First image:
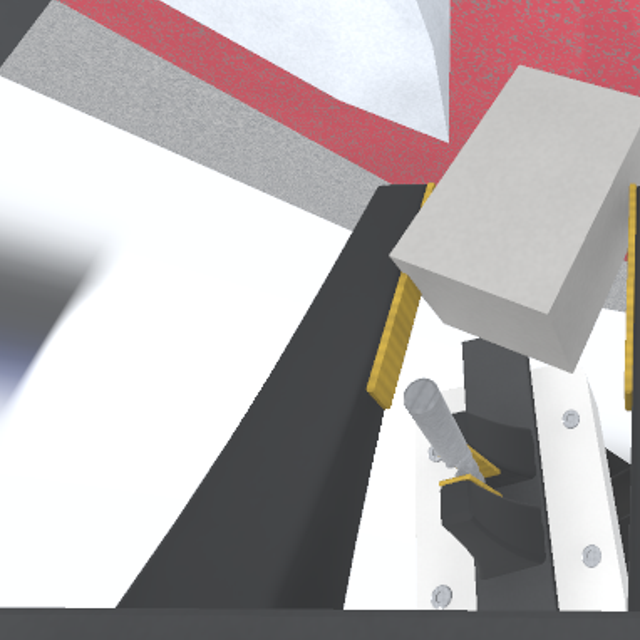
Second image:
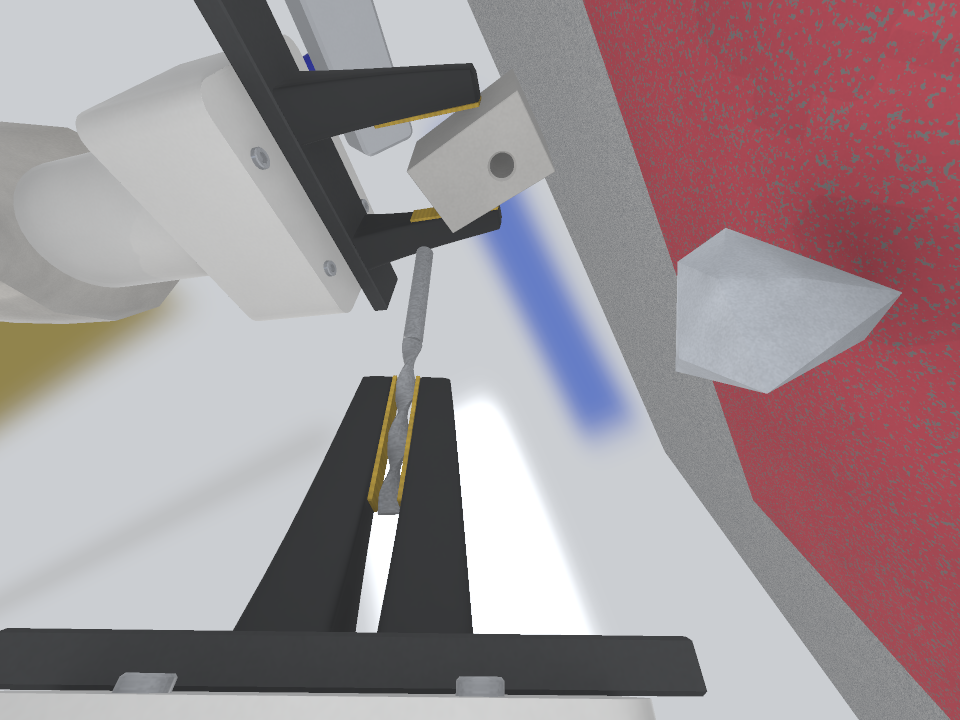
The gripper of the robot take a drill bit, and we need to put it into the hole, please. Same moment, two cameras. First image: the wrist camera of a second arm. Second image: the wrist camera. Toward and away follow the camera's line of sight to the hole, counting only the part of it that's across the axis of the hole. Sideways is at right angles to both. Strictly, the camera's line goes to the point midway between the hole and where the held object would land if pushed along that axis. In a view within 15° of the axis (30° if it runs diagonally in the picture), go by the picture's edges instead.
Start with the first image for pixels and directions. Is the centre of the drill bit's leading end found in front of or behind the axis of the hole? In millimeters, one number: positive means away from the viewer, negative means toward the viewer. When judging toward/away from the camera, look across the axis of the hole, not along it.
-11.3

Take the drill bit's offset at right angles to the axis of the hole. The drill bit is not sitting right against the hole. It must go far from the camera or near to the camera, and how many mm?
Far from the camera, by 11.3 mm.

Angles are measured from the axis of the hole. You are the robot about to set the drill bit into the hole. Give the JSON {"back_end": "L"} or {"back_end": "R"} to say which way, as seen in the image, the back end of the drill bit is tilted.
{"back_end": "L"}
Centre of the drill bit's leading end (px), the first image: [420, 394]
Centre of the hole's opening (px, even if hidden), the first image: [561, 219]
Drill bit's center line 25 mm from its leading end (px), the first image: [446, 438]
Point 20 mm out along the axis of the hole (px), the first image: [576, 273]
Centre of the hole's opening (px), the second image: [502, 166]
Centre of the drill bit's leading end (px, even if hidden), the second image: [425, 252]
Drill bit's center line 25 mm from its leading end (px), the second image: [416, 316]
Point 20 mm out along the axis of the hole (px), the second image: [504, 203]
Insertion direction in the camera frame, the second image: [0.01, -0.75, 0.66]
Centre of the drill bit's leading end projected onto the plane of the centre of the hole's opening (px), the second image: [426, 246]
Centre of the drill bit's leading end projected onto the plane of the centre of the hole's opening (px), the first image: [413, 388]
